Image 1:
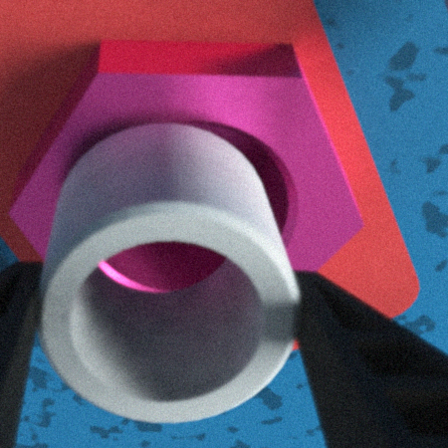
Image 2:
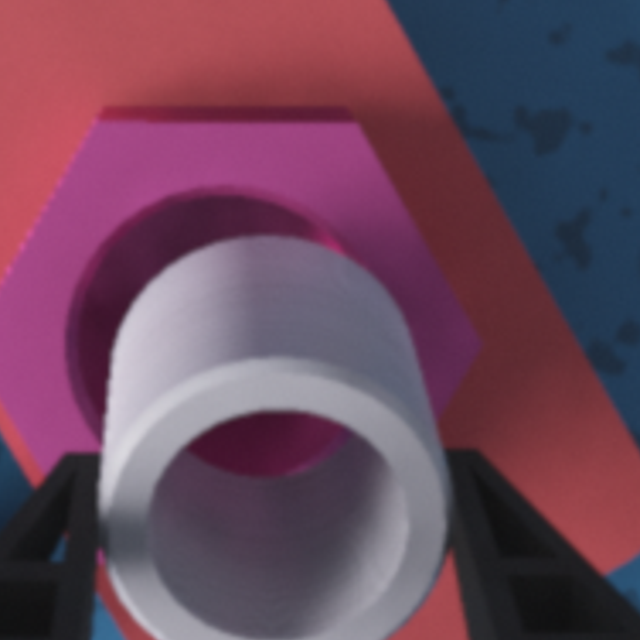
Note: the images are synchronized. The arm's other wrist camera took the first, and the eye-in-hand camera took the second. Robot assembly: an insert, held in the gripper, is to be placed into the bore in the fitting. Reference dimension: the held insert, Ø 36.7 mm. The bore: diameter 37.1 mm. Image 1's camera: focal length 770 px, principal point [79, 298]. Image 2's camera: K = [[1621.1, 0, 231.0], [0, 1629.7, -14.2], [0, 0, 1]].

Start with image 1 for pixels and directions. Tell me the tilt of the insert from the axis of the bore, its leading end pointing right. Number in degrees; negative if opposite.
-1
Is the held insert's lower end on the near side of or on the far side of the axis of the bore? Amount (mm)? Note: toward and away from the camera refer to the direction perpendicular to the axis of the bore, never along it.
Near side, 2.9 mm
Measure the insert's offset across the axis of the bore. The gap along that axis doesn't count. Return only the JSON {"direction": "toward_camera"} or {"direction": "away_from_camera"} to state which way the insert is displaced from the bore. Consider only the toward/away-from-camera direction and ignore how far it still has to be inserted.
{"direction": "toward_camera"}
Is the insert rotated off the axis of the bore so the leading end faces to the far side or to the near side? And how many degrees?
Far side, 10°
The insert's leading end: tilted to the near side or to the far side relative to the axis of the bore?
Far side
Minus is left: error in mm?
-4.3 mm
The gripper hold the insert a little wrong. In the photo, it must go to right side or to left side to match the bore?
Right side
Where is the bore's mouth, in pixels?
[184, 219]
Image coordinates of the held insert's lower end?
[160, 226]
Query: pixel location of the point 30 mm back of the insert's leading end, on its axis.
[165, 320]
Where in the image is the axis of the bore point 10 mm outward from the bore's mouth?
[187, 253]
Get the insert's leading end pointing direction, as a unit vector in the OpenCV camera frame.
[0.06, -0.52, 0.85]
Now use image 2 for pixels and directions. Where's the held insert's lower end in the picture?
[264, 378]
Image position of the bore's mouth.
[225, 345]
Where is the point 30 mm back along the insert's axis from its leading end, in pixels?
[276, 518]
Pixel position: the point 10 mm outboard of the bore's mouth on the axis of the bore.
[226, 370]
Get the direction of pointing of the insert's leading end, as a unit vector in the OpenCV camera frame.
[-0.02, -0.25, 0.97]
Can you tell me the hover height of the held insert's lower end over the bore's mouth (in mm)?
5.5 mm
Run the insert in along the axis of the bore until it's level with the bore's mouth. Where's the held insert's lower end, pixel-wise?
[262, 364]
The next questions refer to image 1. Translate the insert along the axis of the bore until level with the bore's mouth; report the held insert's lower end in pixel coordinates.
[160, 207]
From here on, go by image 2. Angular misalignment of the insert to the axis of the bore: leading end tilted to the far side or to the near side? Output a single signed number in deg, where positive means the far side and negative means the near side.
-10
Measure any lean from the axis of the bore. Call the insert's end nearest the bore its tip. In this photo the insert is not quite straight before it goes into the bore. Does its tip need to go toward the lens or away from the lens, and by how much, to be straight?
Away from the lens, 10°
